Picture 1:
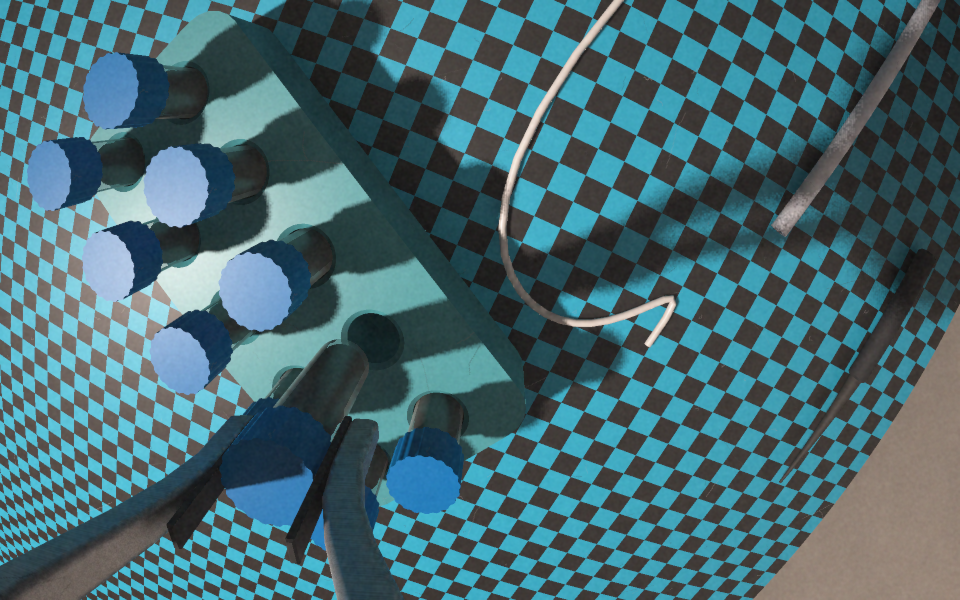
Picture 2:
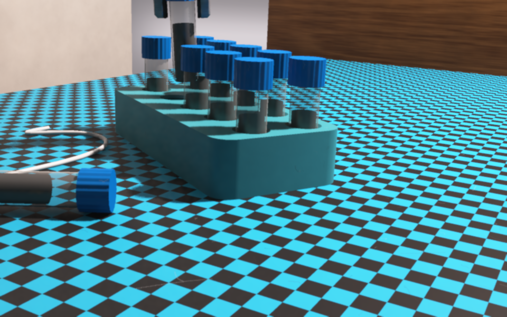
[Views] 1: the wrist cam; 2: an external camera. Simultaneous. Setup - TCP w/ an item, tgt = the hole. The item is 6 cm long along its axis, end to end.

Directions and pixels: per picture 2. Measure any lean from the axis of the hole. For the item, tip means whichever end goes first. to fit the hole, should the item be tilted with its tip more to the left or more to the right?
left

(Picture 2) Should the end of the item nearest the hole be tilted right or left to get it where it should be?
left

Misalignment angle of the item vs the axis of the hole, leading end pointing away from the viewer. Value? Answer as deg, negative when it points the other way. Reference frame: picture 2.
3

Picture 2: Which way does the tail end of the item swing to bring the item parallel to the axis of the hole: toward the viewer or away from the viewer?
Away

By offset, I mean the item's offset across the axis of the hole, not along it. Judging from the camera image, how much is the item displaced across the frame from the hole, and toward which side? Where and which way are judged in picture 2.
6 mm toward the right

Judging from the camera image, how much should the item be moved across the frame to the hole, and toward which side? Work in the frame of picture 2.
6 mm toward the left

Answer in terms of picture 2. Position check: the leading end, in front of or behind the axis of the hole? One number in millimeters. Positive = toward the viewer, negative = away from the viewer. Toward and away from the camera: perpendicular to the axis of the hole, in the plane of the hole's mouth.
-1

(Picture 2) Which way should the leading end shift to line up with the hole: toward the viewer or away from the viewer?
Toward
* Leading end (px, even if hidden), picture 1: (343, 363)
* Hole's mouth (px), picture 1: (372, 340)
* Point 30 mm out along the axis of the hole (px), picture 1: (343, 389)
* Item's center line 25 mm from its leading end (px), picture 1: (318, 402)
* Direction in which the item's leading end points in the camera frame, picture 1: [-0.01, -0.25, 0.97]
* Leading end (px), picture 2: (185, 80)
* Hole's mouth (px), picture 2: (175, 97)
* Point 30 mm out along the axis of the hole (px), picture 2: (175, 47)
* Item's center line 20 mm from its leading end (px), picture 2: (184, 46)
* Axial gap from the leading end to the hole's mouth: 11 mm
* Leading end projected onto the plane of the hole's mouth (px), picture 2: (185, 97)
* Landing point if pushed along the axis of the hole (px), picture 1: (352, 348)
